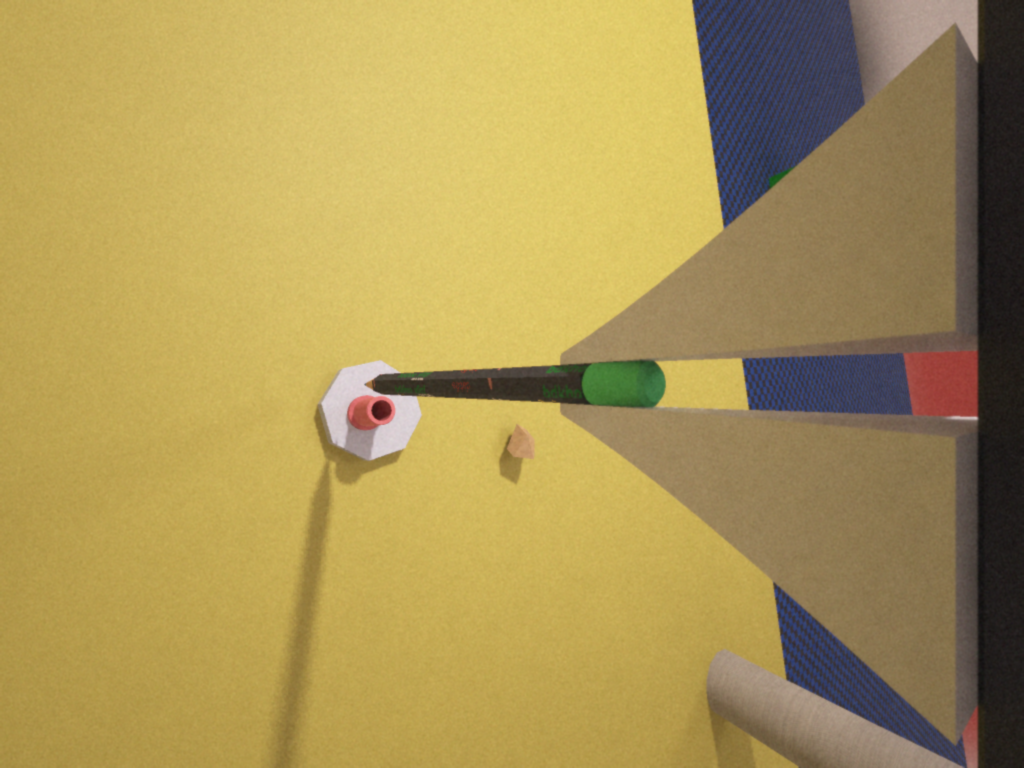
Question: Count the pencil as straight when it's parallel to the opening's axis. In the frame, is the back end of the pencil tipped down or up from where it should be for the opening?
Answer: down
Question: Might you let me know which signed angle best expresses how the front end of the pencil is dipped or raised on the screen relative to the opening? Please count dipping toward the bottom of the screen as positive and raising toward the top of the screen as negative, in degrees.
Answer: -6°
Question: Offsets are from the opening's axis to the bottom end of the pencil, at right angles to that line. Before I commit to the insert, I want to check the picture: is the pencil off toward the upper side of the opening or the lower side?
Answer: It's off toward the upper side in the picture.
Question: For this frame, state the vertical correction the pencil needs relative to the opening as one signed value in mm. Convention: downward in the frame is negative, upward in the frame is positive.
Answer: -13 mm
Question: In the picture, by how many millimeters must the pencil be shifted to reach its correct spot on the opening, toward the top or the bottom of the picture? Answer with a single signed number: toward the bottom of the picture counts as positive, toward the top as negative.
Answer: +13 mm
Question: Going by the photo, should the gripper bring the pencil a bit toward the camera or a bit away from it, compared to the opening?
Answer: A bit away from the camera, 6 mm.
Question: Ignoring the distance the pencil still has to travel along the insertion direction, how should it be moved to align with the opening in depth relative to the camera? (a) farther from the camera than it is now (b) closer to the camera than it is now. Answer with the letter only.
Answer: a
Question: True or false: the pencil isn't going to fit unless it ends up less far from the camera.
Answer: False
